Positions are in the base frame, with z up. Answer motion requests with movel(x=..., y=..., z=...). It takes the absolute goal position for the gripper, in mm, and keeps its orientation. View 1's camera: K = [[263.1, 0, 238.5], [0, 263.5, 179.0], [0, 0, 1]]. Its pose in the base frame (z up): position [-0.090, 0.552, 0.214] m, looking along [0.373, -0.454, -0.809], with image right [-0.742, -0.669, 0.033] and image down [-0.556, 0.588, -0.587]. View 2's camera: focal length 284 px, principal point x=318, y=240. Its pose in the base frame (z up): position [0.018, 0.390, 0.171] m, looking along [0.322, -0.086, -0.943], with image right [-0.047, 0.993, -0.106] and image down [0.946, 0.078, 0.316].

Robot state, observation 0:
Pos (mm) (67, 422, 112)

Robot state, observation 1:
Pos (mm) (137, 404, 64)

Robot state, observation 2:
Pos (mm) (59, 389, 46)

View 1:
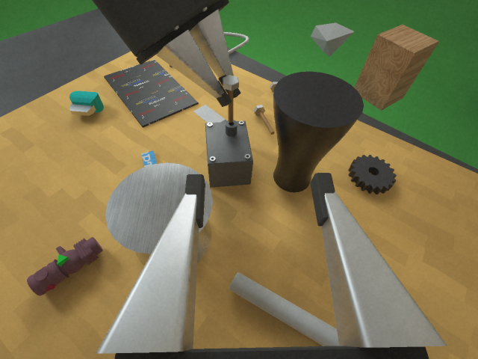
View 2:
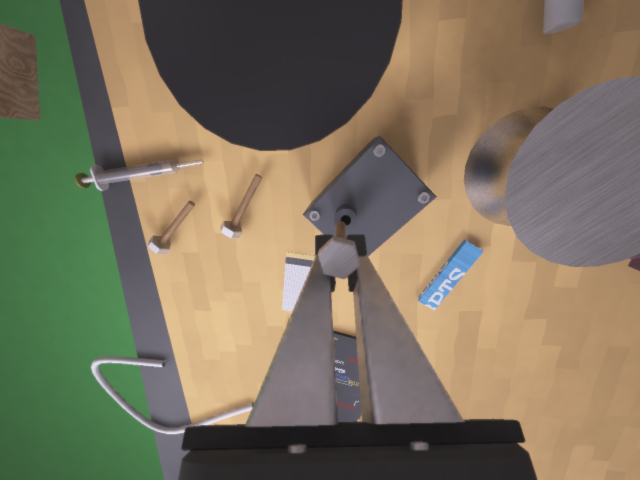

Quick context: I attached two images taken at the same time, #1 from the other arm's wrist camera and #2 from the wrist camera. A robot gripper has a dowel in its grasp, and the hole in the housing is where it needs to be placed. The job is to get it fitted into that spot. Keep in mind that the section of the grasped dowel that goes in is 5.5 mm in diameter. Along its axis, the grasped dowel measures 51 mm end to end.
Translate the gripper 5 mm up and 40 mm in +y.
movel(x=59, y=429, z=51)
